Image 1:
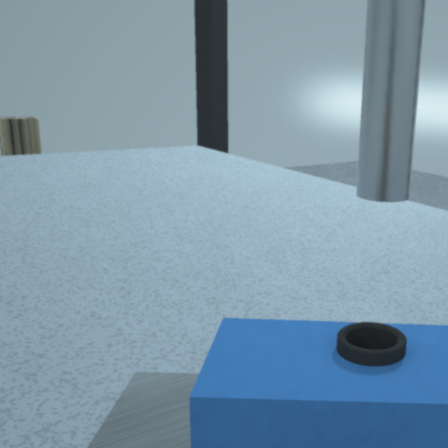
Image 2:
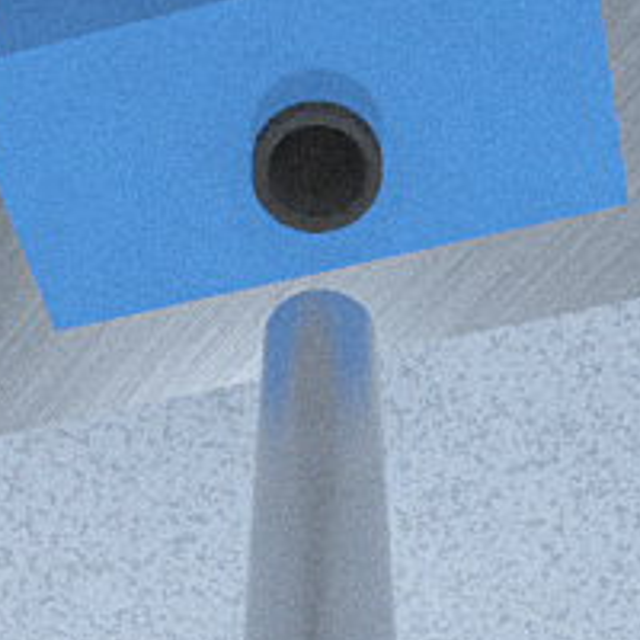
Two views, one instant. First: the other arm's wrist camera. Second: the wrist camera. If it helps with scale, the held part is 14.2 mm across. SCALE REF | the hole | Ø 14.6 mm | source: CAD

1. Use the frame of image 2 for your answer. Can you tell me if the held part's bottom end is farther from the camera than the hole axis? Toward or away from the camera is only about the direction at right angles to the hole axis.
yes
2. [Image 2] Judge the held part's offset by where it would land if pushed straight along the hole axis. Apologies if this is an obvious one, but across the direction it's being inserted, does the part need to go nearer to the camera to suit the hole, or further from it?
nearer
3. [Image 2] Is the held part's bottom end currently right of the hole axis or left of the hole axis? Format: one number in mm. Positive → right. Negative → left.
1
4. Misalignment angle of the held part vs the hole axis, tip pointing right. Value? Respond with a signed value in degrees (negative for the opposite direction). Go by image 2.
0.0
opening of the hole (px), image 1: (371, 335)
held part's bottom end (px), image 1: (382, 196)
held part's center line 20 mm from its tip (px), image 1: (388, 119)
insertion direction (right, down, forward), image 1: [-0.05, 0.96, 0.28]
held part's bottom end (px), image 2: (320, 339)
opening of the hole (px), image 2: (316, 174)
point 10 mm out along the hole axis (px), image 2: (316, 203)
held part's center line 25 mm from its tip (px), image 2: (320, 453)
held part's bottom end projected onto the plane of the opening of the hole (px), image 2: (320, 210)
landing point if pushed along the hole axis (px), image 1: (373, 327)
